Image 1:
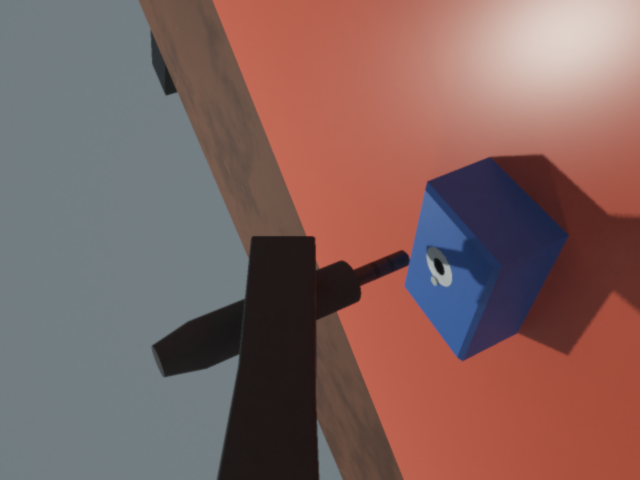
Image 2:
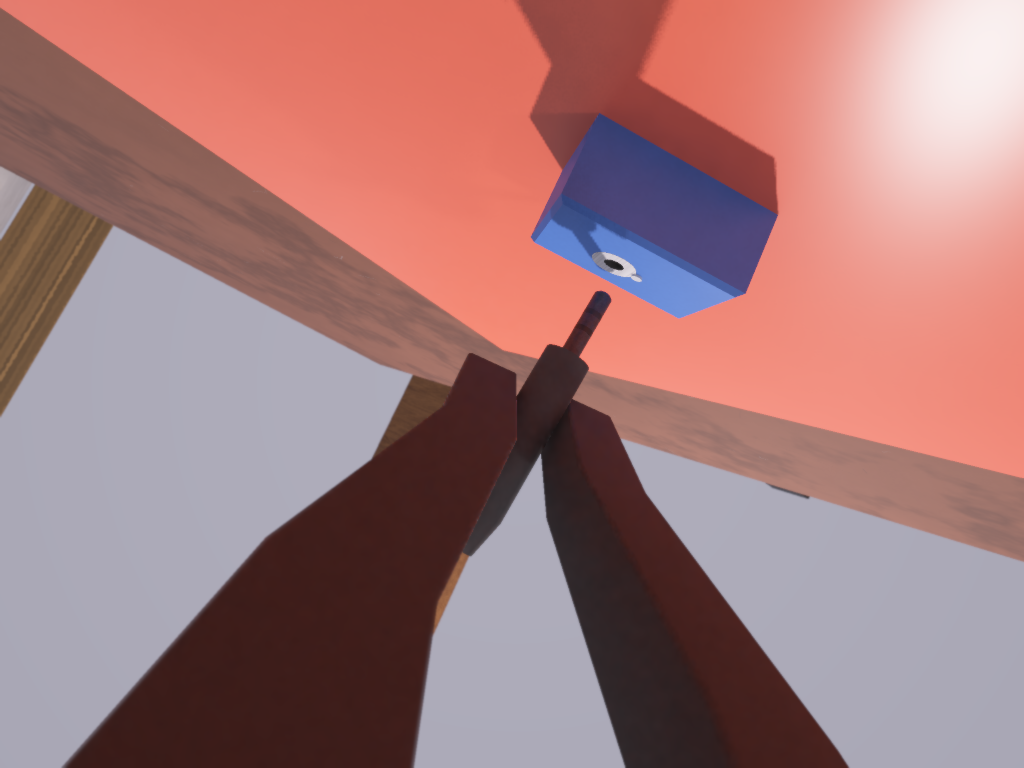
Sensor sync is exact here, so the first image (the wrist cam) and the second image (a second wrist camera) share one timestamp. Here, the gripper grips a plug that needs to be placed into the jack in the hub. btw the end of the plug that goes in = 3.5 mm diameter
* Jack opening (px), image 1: (439, 266)
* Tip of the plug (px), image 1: (405, 257)
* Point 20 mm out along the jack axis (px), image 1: (350, 306)
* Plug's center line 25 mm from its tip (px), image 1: (298, 302)
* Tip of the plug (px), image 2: (604, 294)
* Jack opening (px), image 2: (613, 264)
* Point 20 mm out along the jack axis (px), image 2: (567, 367)
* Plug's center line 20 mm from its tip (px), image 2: (551, 385)
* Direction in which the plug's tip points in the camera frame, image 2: [0.50, -0.84, 0.21]
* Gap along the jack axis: 0.4 cm
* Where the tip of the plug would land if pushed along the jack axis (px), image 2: (612, 277)
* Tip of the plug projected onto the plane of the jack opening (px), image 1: (420, 251)
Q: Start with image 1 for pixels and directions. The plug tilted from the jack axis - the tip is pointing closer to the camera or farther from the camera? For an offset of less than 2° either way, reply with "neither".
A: Farther
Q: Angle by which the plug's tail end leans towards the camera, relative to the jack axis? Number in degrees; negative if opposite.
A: 7
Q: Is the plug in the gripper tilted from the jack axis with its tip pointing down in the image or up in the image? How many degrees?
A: 0°
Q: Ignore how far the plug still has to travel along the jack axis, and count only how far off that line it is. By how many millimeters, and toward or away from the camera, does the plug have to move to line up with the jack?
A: 5 mm toward the camera.
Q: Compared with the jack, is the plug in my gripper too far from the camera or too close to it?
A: It's too far from the camera.
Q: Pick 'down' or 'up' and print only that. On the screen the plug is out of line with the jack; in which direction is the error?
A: up
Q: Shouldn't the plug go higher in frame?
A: No
